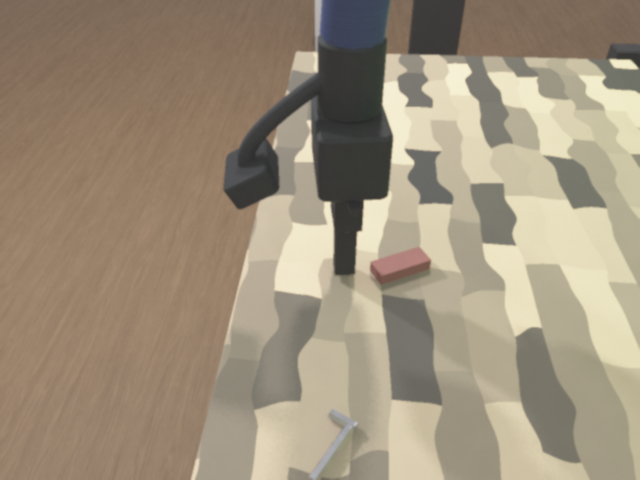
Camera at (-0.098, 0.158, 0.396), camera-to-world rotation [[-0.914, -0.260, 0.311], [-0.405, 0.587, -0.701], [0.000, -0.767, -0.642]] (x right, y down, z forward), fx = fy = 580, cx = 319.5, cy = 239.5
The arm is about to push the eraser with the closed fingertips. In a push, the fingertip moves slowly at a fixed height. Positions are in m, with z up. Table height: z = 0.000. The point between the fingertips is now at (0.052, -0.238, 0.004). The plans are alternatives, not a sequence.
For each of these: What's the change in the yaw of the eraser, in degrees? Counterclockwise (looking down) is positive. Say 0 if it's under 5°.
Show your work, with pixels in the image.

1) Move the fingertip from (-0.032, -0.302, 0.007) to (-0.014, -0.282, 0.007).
Center of mass: (400, 265)
Path: (443, 250) to (421, 257)
The line of the push goes through the center of mass.
That leaves almost no lever to turn it.
Answer: 0

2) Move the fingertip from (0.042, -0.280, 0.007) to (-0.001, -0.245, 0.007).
Center of mass: (400, 265)
Path: (367, 244) to (397, 278)
Looking along the push, its line passes 0.013 m right of the center of mass.
Pushing on the right turns it counterclockwise.
Answer: 59

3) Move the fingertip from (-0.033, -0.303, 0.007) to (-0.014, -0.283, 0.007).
Center of mass: (400, 265)
Path: (444, 250) to (421, 257)
The line of the push goes through the center of mass.
That leaves almost no lever to turn it.
Answer: 0
